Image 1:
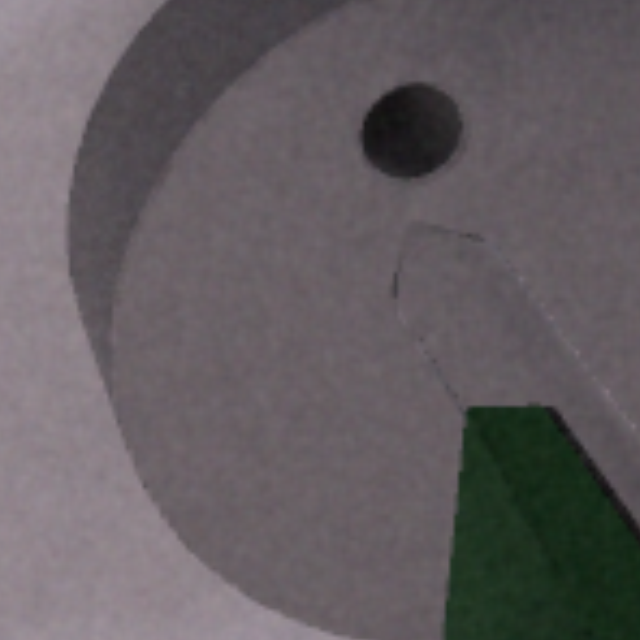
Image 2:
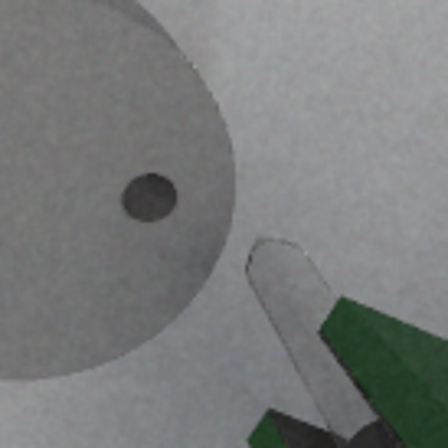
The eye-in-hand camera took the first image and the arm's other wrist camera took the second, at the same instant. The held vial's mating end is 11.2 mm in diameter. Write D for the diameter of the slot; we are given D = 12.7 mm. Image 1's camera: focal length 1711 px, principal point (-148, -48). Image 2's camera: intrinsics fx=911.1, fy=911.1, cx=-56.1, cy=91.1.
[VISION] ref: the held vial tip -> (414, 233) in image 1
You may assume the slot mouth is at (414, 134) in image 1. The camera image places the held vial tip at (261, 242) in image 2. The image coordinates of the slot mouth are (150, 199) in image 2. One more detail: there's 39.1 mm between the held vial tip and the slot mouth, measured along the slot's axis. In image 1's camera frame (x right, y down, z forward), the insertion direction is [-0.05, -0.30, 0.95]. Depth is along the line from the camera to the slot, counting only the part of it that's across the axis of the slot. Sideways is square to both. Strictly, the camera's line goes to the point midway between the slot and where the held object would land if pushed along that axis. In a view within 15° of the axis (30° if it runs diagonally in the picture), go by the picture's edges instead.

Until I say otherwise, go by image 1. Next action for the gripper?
Move the held vial 15.1 mm right and 6.9 mm down in the image. Then push it straight in.
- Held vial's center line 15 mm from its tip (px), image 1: (469, 313)
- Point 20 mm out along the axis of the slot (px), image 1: (478, 206)
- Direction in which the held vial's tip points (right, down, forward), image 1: [-0.03, -0.34, 0.94]
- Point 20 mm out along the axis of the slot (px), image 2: (168, 242)
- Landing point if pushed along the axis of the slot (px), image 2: (209, 158)
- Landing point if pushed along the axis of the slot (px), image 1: (298, 85)
